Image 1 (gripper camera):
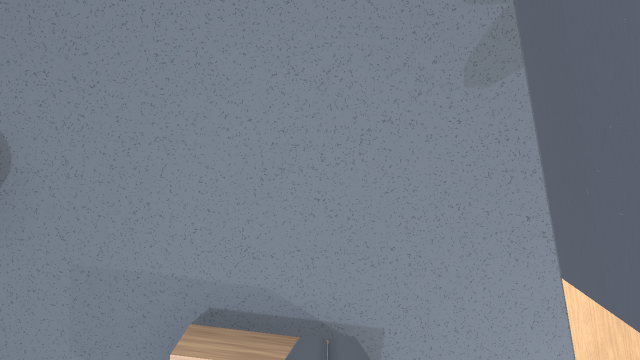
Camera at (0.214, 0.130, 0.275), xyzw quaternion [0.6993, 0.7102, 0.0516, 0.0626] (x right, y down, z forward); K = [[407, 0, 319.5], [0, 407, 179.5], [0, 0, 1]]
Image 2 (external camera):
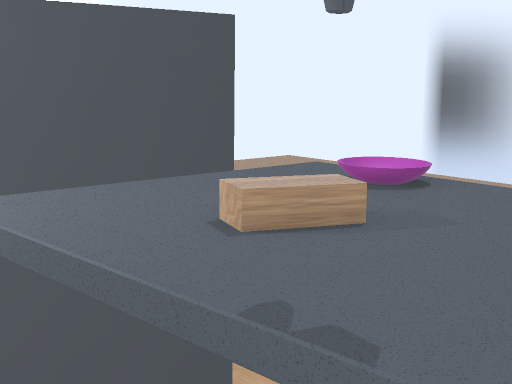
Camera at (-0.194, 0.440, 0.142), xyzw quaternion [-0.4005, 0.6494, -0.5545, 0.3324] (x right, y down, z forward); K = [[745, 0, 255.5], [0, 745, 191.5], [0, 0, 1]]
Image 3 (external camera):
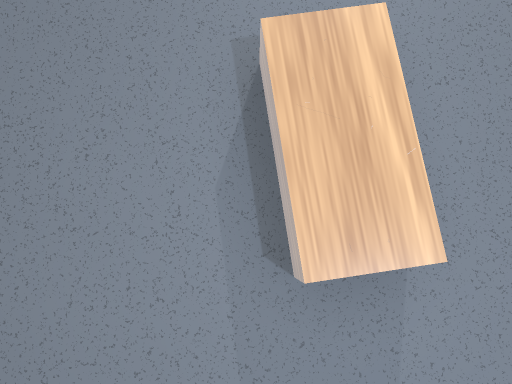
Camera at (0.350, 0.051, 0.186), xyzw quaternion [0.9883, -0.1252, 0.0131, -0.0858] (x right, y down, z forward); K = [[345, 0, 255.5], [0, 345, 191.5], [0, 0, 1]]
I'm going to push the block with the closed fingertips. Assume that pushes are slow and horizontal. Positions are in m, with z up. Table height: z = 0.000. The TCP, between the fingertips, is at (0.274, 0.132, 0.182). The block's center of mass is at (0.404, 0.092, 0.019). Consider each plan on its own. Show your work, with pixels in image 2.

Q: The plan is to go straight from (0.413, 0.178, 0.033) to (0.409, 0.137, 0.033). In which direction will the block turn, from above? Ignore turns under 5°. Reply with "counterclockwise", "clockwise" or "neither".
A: Center of mass: (292, 200)
Path: (204, 190) to (247, 188)
The line of the push goes through the center of mass.
That leaves almost no lever to turn it.
Answer: neither

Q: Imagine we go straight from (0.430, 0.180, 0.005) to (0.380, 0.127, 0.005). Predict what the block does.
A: Center of mass: (292, 200)
Path: (194, 218) to (271, 223)
Looking along the push, its line passes 0.041 m right of the center of mass.
Pushing on the right turns it counterclockwise.
Answer: It slides, and turns counterclockwise by about 25° (seen from above).

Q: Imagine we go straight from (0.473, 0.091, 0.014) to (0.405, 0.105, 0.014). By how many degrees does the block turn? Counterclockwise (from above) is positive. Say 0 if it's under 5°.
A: Center of mass: (292, 200)
Path: (258, 195) to (279, 207)
Looking along the push, its line passes 0.013 m right of the center of mass.
Pushing on the right turns it counterclockwise.
Answer: 18

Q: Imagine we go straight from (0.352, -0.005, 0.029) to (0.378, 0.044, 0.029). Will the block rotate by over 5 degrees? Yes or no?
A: Center of mass: (292, 200)
Path: (409, 192) to (350, 192)
Looking along the push, its line passes 0.001 m left of the center of mass.
That leaves almost no lever to turn it.
Answer: No

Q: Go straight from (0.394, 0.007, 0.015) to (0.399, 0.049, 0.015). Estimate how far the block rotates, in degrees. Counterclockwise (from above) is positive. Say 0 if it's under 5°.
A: Center of mass: (292, 200)
Path: (371, 200) to (332, 202)
Looking along the push, its line passes 0.001 m left of the center of mass.
That leaves almost no lever to turn it.
Answer: 0
